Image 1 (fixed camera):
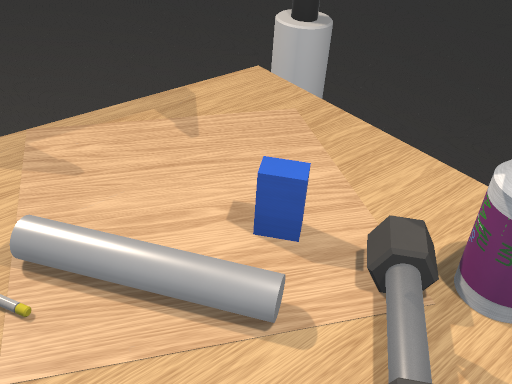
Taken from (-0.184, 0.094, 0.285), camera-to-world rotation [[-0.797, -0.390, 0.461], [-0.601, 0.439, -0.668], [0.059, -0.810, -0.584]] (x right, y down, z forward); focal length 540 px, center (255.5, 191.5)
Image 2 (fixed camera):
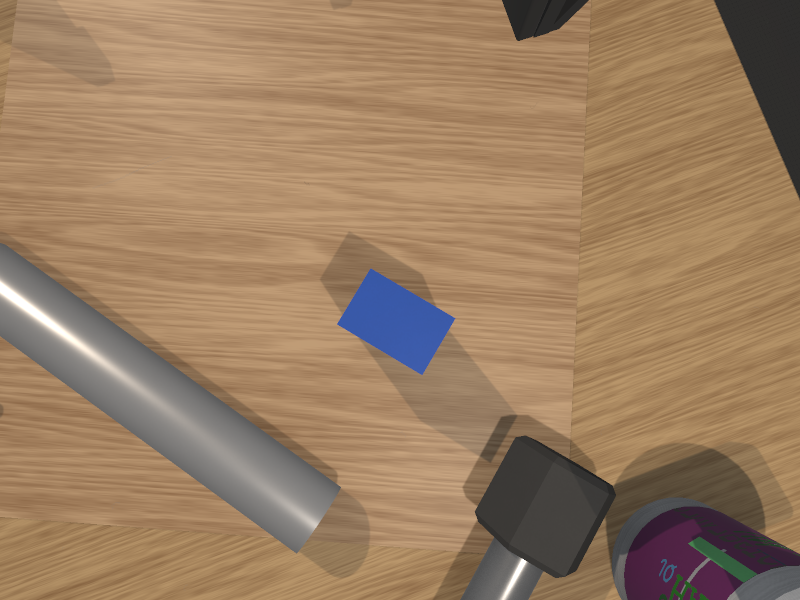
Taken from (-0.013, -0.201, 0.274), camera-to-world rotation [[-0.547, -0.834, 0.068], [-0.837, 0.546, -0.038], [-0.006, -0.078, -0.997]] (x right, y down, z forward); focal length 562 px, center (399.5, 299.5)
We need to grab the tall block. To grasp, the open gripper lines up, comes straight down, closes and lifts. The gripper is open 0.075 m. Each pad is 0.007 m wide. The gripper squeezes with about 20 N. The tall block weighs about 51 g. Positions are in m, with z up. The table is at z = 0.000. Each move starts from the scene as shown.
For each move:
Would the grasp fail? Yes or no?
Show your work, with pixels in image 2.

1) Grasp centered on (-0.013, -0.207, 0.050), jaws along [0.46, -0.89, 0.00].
Open fingertips: (368, 420) and (461, 255)
Their height above the table: 0.050 m
Way in: clear.
The fingers overlap it by 0.010 m from their tips.
Width at the pads: 0.024 m
Once gripped, the pads press on it head-on.
Weight: about 51 g
Center of mass: (397, 324), 0.009 m horizontally from the middle of where it's gripped
The pads can hold that.
Answer: No

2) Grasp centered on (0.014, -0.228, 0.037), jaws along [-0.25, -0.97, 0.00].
Open fingertips: (338, 283) and (505, 227)
Their height above the table: 0.037 m
Way in: clear.
The fingers overlap it by 0.023 m from their tips.
They only catch its edge, so the first finger pushes it aside.
Answer: Yes

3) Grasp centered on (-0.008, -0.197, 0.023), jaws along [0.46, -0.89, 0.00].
Open fingertips: (347, 414) and (431, 267)
Their height above the table: 0.023 m
Way in: clear.
The fingers overlap it by 0.037 m from their tips.
Width at the pads: 0.025 m
Once gripped, the pads press on it head-on.
Weight: about 51 g
Center of mass: (397, 324), 0.001 m horizontally from the middle of where it's gripped
The pads can hold that.
Answer: No

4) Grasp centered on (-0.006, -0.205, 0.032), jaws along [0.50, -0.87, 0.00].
Open fingertips: (362, 405) and (441, 249)
Their height above the table: 0.032 m
Way in: clear.
The fingers overlap it by 0.029 m from their tips.
Width at the pads: 0.025 m
Once gripped, the pads press on it head-on.
Weight: about 51 g
Center of mass: (397, 324), 0.003 m horizontally from the middle of where it's gripped
The pads can hold that.
Answer: No

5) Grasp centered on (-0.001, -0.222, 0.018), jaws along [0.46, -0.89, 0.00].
Open fingertips: (386, 370) and (467, 227)
Their height above the table: 0.018 m
Way in: clear.
The fingers overlap it by 0.042 m from their tips.
Width at the pads: 0.025 m
Once gripped, the pads press on it about 10° from head-on.
Weight: about 51 g
Center of mass: (397, 324), 0.006 m horizontally from the middle of where it's gripped
The pads can hold that.
Answer: No

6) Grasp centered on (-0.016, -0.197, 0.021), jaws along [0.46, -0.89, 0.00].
Open fingertips: (358, 427) and (441, 281)
Their height above the table: 0.021 m
Way in: clear.
The fingers overlap it by 0.040 m from their tips.
Width at the pads: 0.025 m
Once gripped, the pads press on it about 5° from head-on.
Weight: about 51 g
Center of mass: (397, 324), 0.007 m horizontally from the middle of where it's gripped
The pads can hold that.
Answer: No
